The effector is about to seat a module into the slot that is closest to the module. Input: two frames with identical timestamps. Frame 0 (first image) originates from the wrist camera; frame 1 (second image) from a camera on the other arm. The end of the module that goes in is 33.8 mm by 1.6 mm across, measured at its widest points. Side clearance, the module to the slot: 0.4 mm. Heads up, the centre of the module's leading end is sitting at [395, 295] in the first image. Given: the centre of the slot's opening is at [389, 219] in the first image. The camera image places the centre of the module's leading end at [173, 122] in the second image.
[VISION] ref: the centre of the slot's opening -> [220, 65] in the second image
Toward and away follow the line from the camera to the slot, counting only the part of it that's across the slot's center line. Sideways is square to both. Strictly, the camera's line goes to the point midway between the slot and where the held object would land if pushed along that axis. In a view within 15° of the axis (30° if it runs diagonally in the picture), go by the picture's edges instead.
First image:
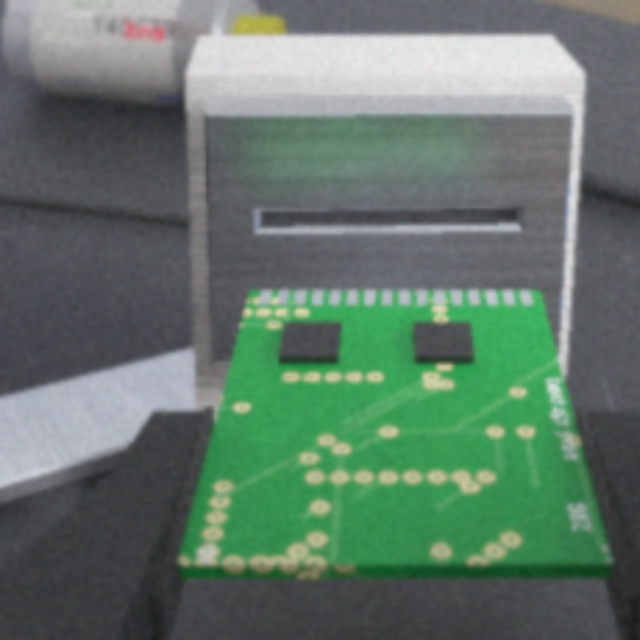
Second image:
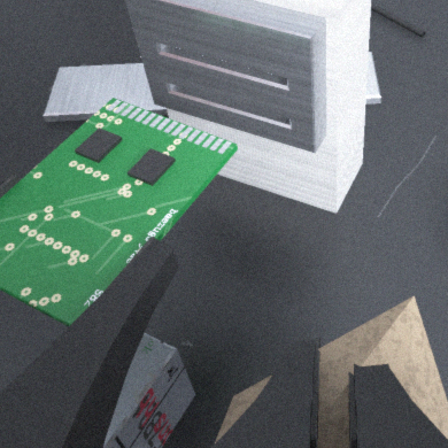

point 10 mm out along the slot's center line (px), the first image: [396, 250]
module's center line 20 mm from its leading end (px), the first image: [395, 384]
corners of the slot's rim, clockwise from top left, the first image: [258, 213], [518, 210], [518, 226], [259, 229]
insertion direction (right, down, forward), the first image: [-0.08, -0.27, 0.96]
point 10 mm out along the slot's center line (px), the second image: [198, 91]
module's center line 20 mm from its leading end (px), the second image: [113, 183]
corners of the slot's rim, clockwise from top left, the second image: [158, 44], [285, 80], [286, 87], [159, 52]
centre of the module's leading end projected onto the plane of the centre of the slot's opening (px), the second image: [218, 69]
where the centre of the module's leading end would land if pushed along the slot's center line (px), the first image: [383, 230]
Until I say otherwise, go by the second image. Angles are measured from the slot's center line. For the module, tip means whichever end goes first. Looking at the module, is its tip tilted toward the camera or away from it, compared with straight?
toward
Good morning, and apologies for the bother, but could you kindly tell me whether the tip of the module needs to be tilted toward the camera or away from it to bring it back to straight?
Away
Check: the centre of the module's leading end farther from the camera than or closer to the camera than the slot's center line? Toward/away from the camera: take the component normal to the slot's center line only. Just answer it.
farther
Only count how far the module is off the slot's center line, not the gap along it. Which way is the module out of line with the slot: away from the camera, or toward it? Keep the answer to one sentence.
It is out of line away from the camera.
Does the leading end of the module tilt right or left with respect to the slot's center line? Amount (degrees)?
4 degrees right
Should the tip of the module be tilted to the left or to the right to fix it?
The tip should be tilted to the left.
